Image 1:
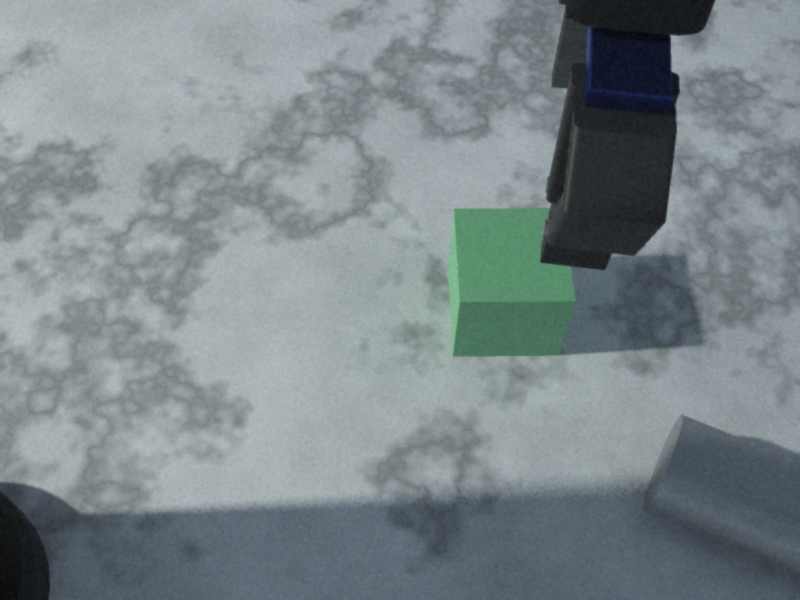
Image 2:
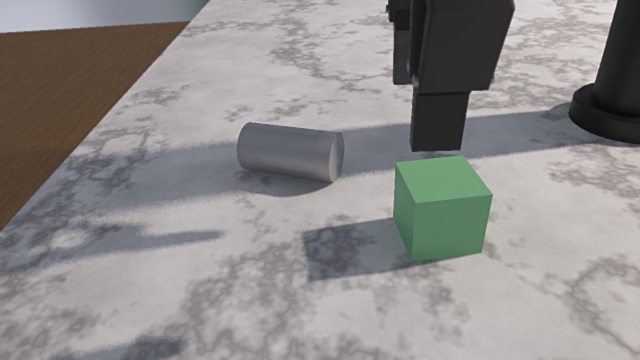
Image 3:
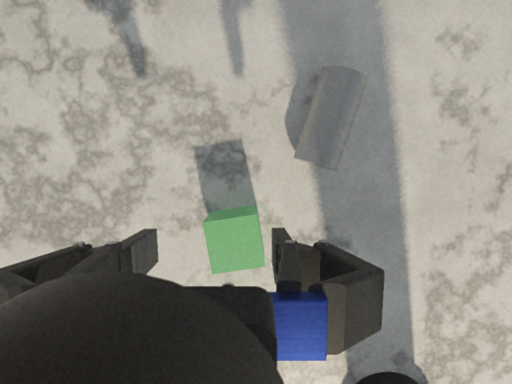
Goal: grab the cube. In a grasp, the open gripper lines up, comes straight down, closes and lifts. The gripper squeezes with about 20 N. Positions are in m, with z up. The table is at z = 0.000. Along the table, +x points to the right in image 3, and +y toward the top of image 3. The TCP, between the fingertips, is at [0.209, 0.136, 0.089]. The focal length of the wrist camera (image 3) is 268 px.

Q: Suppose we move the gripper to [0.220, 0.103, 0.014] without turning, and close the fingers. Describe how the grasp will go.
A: It's held firmly, and lifts cleanly.

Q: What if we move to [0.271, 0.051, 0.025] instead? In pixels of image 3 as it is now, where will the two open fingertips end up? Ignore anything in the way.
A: [259, 314] and [337, 314]

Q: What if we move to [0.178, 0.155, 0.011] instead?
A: [154, 194] and [231, 194]

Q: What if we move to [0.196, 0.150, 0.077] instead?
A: [142, 216] and [249, 215]

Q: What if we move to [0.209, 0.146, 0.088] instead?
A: [158, 228] and [271, 227]

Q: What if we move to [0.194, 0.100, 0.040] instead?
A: [163, 268] and [249, 267]

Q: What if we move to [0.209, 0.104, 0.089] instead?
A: [160, 295] and [271, 294]

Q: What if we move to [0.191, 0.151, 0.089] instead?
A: [126, 220] and [241, 219]

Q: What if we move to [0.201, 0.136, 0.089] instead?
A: [145, 245] and [258, 244]
